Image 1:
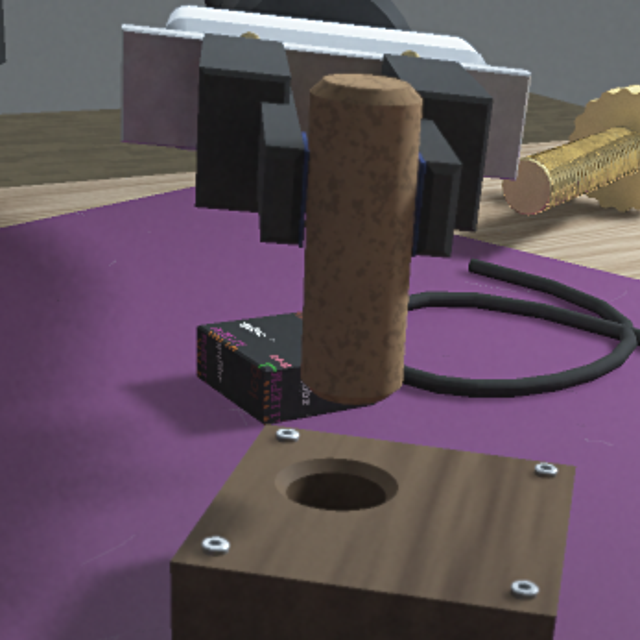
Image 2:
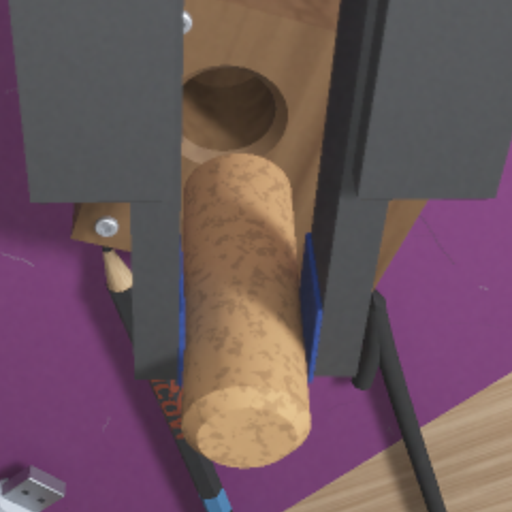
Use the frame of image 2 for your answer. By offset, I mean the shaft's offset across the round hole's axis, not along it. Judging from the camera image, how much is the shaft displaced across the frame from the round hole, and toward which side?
1.6 mm toward the right
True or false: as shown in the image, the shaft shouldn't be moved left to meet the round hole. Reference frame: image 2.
False
